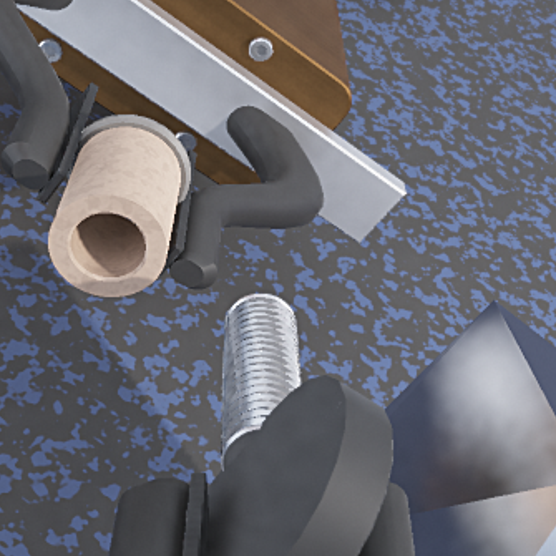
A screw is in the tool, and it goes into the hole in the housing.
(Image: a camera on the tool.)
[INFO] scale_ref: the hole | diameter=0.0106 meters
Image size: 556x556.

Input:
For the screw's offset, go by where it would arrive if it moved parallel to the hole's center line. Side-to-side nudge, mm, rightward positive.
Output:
-22 mm
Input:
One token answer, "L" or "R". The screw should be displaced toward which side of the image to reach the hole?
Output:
L
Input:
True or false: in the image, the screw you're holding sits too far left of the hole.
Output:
False
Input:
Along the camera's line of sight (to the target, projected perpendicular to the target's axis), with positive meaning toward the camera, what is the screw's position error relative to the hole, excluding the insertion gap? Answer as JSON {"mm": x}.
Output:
{"mm": -3}
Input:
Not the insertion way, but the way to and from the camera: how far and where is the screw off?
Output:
3 mm too far from the camera
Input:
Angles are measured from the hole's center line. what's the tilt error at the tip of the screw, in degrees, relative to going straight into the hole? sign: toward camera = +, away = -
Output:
-5°
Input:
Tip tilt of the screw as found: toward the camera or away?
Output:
As found, the tip is tilted 5° away from the camera.
